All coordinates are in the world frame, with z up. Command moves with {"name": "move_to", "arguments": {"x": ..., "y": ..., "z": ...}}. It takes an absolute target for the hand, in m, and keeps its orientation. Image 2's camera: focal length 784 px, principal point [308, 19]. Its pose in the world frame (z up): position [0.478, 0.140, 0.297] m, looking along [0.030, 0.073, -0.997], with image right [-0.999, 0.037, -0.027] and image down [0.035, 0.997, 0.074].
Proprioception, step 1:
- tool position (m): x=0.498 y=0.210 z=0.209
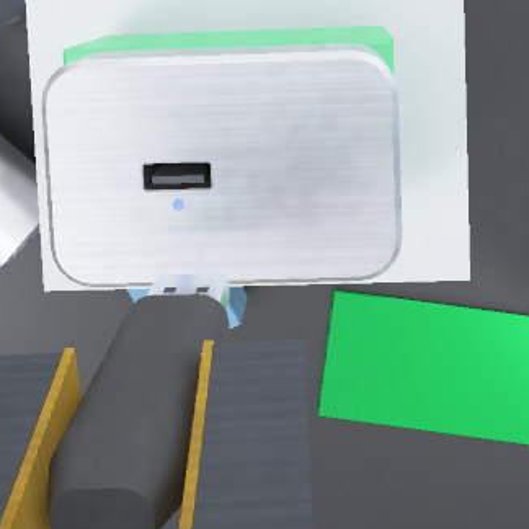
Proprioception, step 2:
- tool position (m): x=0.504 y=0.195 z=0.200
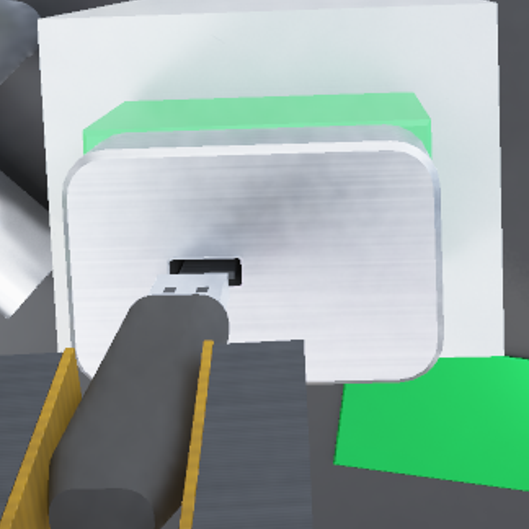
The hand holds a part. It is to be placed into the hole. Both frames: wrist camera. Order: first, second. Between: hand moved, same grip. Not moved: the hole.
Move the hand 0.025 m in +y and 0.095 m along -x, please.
{"name": "move_to", "arguments": {"x": 0.409, "y": 0.220, "z": 0.200}}

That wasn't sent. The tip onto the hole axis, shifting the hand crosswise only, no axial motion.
{"name": "move_to", "arguments": {"x": 0.502, "y": 0.194, "z": 0.200}}
